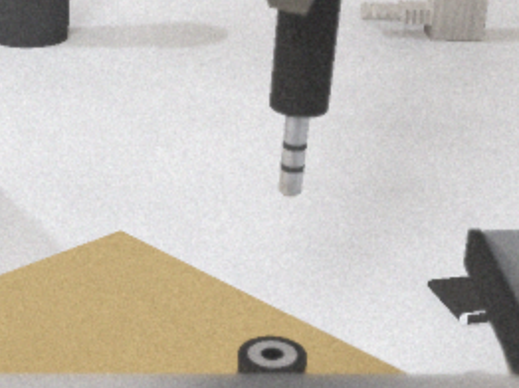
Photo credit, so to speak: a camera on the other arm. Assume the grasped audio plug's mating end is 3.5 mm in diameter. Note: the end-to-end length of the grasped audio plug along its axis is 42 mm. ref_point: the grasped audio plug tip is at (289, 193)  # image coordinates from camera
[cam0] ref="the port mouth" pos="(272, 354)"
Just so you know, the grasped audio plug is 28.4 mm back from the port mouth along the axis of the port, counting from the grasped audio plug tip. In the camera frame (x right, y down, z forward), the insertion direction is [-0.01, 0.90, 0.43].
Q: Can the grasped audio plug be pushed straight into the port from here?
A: Not yet. Tilt the grasped audio plug's rear end 3° left and 4° away from the camera, pivoting on its tip. Move the grasped audio plug 1.5 mm left. Then guide it straight in.
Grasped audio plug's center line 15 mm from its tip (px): (299, 99)
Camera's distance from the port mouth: 16.4 cm
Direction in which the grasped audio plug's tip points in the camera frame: [-0.05, 0.87, 0.50]
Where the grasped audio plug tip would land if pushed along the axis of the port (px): (281, 355)
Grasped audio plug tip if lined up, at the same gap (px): (279, 192)
